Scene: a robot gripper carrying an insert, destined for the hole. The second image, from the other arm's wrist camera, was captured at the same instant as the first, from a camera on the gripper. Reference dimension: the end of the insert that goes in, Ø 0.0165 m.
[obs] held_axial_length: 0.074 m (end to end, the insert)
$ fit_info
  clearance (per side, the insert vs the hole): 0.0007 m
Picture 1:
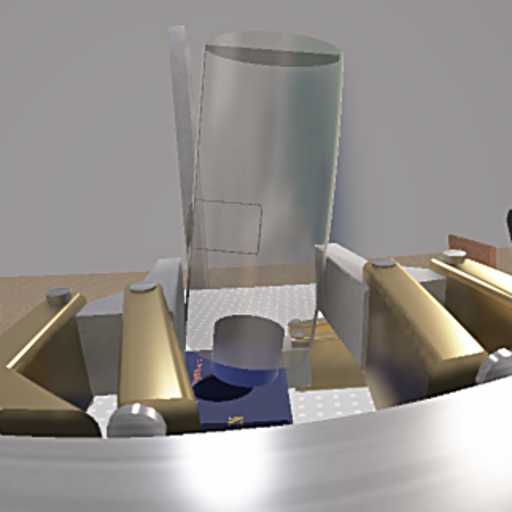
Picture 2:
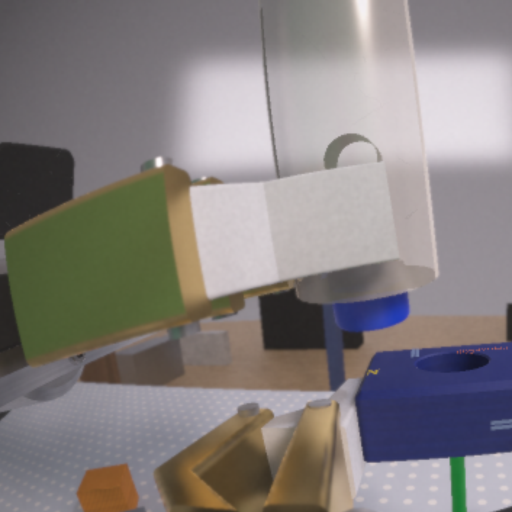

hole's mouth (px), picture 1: (222, 385)
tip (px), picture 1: (244, 370)
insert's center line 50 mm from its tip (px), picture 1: (266, 158)
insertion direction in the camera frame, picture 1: [0.09, 0.99, 0.13]
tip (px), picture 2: (373, 318)
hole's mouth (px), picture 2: (452, 360)
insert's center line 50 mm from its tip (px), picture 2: (341, 87)
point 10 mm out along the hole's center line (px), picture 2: (449, 320)
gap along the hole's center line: 13.0 mm
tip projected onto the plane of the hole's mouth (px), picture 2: (379, 375)
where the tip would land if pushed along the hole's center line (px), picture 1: (247, 415)

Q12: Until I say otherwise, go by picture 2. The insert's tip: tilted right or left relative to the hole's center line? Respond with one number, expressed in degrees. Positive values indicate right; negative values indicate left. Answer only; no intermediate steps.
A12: 2.2

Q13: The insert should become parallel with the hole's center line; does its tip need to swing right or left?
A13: left

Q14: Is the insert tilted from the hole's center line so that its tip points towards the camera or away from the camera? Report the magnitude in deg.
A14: away, 9.4°

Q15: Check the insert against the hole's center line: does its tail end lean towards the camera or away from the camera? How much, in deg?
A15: towards, 9.4°

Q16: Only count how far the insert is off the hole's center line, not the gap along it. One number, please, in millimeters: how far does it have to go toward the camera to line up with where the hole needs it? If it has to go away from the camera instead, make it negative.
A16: -7.0 mm

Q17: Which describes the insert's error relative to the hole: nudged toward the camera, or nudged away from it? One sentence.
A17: It's nudged toward the camera.
